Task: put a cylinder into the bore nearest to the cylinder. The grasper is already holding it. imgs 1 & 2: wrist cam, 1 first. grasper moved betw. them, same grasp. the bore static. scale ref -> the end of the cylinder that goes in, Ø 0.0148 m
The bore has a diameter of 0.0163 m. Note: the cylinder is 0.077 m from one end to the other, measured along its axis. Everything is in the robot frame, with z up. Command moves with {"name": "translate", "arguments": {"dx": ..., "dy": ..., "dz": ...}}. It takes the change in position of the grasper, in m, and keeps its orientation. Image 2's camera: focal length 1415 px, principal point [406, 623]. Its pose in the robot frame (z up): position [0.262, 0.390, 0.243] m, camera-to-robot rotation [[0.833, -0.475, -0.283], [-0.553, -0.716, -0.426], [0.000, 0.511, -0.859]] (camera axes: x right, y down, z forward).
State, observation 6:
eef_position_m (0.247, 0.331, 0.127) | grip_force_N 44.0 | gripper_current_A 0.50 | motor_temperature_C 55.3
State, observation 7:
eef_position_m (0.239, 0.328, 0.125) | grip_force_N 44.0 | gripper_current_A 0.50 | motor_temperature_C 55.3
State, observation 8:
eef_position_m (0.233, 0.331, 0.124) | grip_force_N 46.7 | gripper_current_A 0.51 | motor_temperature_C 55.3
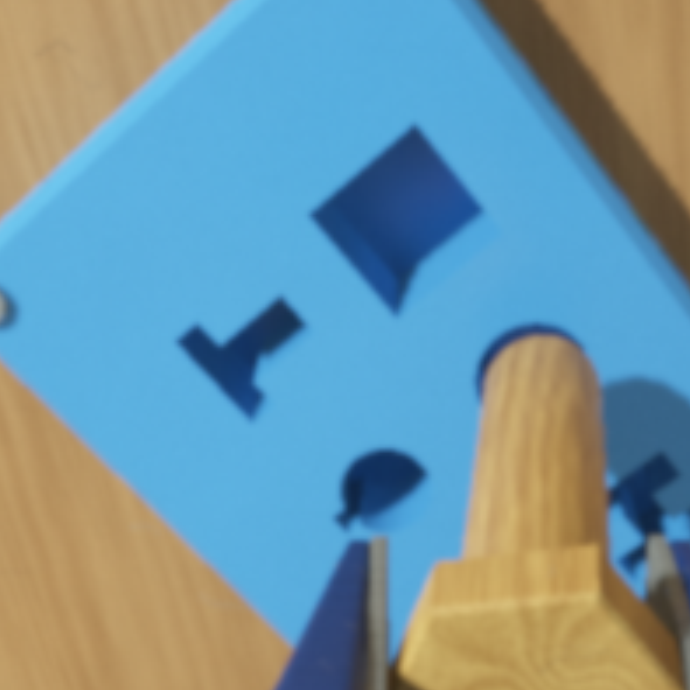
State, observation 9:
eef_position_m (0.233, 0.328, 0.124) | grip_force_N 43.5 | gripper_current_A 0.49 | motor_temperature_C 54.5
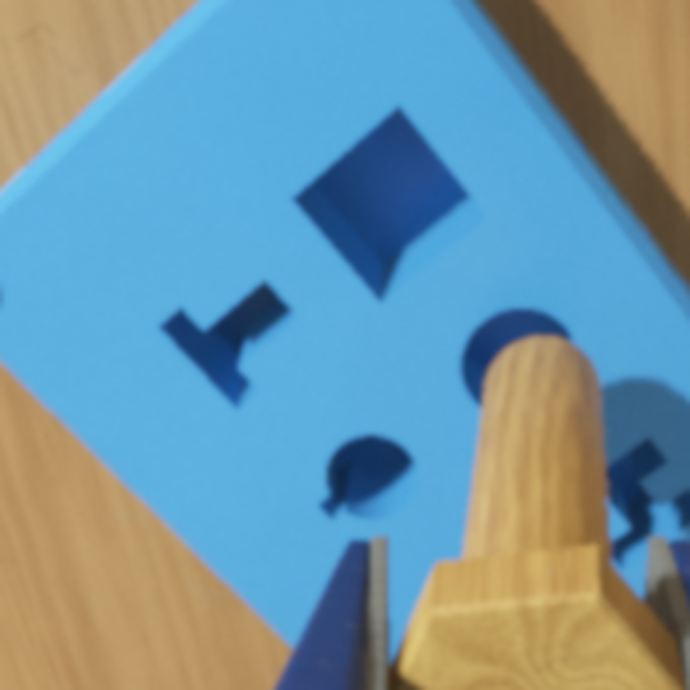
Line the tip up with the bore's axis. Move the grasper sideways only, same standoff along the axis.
{"name": "translate", "arguments": {"dx": -0.003, "dy": 0.000, "dz": 0.000}}
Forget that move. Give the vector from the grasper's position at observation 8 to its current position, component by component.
(0.000, -0.003, 0.000)
